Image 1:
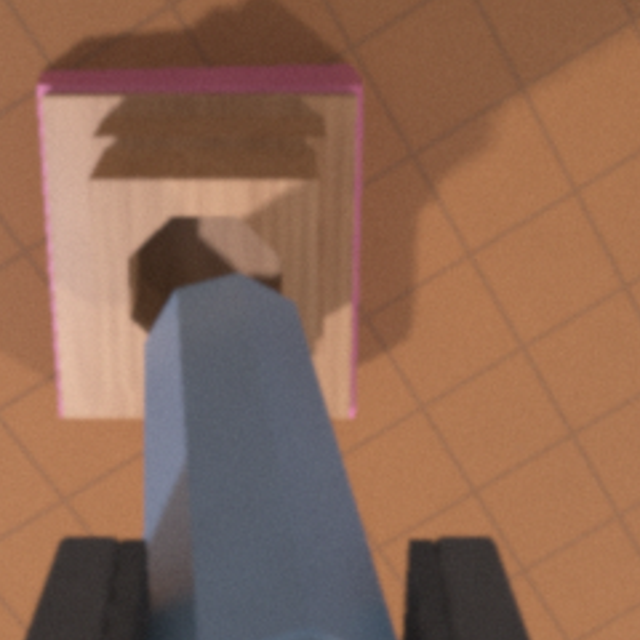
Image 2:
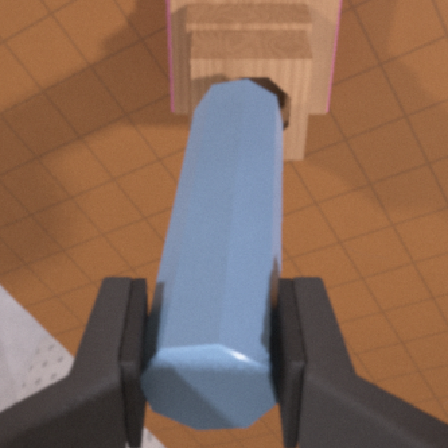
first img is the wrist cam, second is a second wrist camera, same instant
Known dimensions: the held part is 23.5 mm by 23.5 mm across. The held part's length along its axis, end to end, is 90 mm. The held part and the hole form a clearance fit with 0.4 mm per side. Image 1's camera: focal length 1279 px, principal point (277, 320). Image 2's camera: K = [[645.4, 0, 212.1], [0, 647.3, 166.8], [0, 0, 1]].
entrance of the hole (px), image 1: (205, 289)
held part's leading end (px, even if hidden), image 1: (227, 350)
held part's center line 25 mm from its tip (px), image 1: (238, 422)
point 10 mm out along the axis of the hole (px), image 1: (201, 311)
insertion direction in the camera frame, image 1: [0.00, -0.36, 0.93]
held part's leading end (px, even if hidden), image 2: (239, 116)
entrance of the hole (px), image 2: (250, 112)
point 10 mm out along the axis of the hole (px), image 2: (251, 130)
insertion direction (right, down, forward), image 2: [0.00, -0.60, 0.80]
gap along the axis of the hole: 11.6 mm
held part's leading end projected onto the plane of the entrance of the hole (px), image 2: (237, 96)
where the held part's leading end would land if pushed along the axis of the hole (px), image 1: (230, 322)
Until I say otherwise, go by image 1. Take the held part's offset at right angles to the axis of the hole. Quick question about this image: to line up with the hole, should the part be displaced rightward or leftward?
It should be displaced leftward.
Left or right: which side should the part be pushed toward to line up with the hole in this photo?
left
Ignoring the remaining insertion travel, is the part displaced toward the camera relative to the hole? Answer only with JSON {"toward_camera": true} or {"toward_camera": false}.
{"toward_camera": false}
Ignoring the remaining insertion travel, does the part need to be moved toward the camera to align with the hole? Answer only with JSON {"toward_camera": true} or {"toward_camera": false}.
{"toward_camera": true}
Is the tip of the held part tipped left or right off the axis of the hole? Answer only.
left
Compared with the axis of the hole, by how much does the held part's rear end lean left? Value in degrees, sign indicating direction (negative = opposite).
-5
